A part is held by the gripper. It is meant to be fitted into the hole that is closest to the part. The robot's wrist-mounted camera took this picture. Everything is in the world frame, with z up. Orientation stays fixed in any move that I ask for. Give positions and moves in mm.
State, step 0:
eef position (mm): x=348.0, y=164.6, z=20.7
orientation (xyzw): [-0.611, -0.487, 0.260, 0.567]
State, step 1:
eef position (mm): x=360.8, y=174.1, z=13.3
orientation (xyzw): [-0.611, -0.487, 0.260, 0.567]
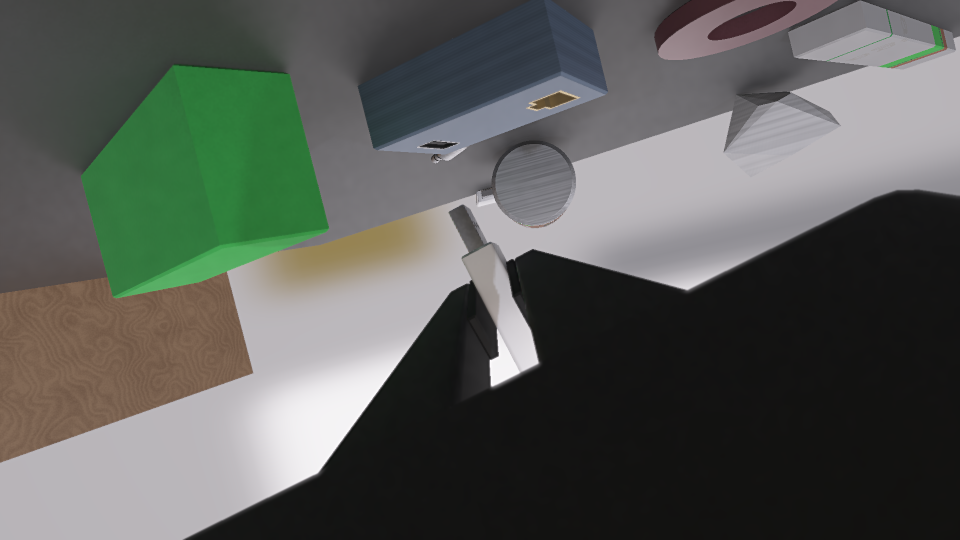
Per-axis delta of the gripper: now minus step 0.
x=12.8, y=9.5, z=-7.4

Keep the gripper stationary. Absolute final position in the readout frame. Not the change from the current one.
x=360.8, y=174.1, z=13.3
